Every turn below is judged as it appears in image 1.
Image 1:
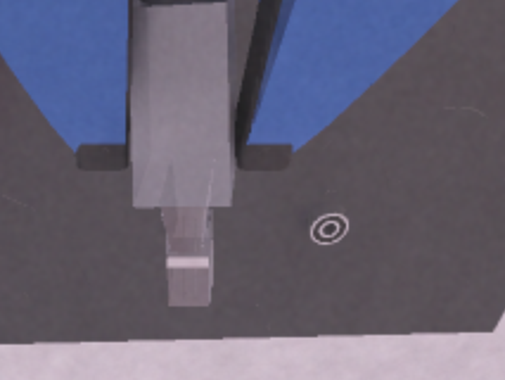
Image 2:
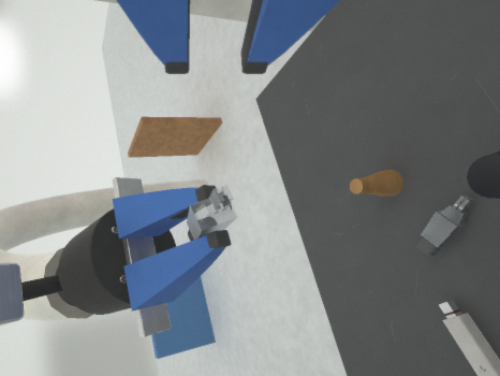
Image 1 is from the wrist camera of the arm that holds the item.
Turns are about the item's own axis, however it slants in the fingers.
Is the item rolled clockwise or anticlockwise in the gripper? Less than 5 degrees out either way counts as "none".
clockwise
